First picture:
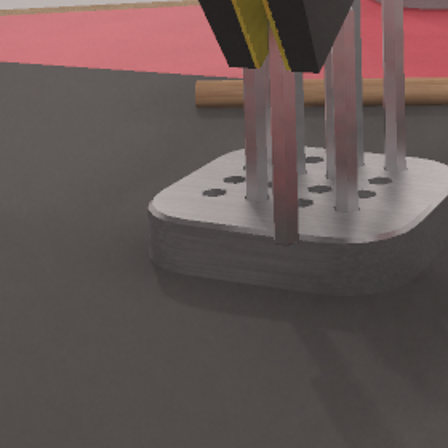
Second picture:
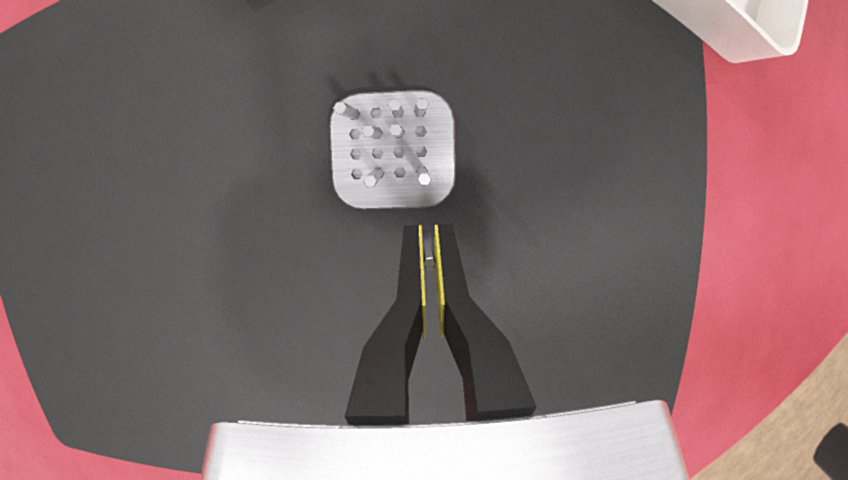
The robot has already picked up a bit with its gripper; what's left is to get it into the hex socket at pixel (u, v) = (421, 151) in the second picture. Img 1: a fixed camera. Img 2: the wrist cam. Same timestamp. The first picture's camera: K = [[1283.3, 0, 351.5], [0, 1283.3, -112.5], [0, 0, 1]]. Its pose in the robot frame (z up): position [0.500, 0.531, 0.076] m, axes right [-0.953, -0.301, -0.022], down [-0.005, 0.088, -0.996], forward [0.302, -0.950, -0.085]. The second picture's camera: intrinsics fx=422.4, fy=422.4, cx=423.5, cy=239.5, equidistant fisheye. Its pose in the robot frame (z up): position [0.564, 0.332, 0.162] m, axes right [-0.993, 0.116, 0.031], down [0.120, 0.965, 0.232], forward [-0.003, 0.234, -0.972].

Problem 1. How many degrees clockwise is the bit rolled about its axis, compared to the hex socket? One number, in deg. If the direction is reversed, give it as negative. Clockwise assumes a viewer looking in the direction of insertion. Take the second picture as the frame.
0
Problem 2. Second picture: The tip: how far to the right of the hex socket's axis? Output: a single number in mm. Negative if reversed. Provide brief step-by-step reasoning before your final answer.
Tip at (425, 235), hex socket at (421, 151)
Gap along the axis ≈ 2.8 mm
Pushed straight in, it lands at (424, 233)
Its miss has a component of 3.8 px to the right
Scale that way ≈ 2.74 px/mm
Offset = 3.8 / 2.74 = 1.4 mm
So: 1.4
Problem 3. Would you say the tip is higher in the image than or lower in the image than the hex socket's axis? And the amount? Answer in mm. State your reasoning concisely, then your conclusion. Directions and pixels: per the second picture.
Tip at (425, 235), hex socket at (421, 151)
Gap along the axis ≈ 2.8 mm
Pushed straight in, it lands at (424, 233)
Its miss has a component of 82.2 px toward the bottom of the picture
Scale that way ≈ 2.71 px/mm
Offset = 82.2 / 2.71 = 30.3 mm
So: Lower, 30.3 mm
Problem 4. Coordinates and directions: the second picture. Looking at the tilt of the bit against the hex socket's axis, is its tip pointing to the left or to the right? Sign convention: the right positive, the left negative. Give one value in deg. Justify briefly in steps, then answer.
Tip at (425, 235)
30 mm back along its center line: (428, 257)
If it were straight, that would be at (428, 257)
The difference has a component of 0.0 px to the left
At about 3.37 px/mm, that's 0.0 / 3.37 = 0.0 mm
Its rear end leans asin(0.0 / 30) = 0° that way
So: 0
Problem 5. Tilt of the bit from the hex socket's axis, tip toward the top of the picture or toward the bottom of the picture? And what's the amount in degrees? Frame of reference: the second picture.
0°
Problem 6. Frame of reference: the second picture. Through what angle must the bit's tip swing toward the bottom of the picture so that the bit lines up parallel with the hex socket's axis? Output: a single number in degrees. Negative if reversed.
0
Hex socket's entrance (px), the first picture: (363, 194)
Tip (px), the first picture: (286, 241)
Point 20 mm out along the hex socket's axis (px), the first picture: (361, 73)
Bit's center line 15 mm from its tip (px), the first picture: (283, 137)
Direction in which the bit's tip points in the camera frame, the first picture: [0.02, 1.00, 0.09]
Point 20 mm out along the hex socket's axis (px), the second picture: (422, 153)
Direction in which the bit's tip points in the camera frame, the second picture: [-0.03, -0.23, 0.97]
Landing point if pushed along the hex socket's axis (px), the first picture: (286, 260)
